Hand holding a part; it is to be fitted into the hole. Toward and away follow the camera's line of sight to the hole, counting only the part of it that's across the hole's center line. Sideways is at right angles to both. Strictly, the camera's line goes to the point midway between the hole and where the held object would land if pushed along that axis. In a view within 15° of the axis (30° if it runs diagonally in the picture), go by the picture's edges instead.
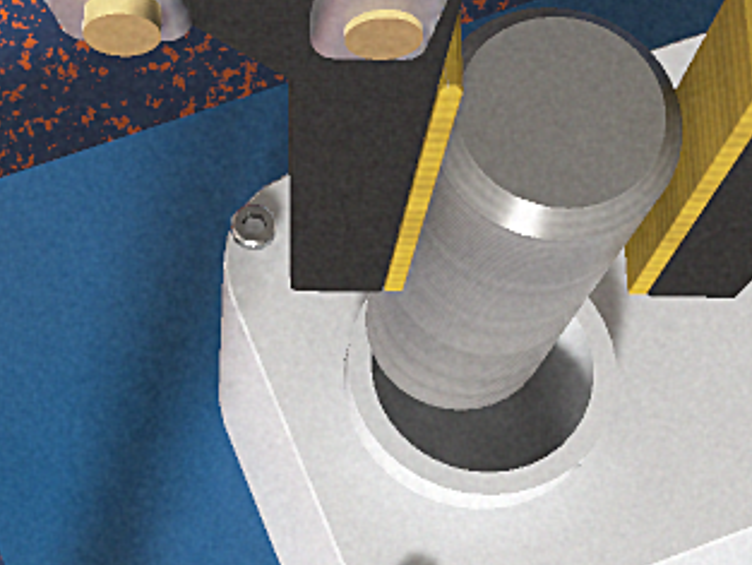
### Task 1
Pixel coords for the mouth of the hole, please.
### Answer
[482, 365]

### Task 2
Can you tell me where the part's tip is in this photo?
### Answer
[454, 326]

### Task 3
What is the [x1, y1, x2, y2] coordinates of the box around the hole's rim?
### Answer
[371, 264, 593, 472]

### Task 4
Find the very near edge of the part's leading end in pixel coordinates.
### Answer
[425, 390]

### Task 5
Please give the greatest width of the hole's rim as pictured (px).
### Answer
224 px

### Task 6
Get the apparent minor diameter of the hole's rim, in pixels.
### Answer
204 px

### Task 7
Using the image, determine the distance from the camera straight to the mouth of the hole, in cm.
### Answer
17.9 cm

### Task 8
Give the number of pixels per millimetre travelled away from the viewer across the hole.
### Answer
8.5

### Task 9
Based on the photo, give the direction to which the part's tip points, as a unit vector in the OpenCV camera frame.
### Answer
[0.00, 0.26, 0.97]

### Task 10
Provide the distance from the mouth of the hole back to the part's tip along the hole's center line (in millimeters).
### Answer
7.9 mm

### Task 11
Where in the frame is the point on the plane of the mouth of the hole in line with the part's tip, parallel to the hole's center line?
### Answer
[443, 353]

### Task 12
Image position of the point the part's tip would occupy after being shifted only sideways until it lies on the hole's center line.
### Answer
[494, 339]

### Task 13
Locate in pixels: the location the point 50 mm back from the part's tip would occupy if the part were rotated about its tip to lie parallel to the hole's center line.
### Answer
[554, 78]

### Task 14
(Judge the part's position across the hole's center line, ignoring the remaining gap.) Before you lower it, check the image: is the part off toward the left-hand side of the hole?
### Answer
Yes

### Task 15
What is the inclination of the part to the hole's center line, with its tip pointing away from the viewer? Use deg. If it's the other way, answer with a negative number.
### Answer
3

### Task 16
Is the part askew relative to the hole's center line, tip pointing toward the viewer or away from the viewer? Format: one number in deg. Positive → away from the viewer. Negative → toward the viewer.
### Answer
3

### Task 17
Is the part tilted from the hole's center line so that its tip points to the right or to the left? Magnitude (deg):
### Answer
Left, 2 deg
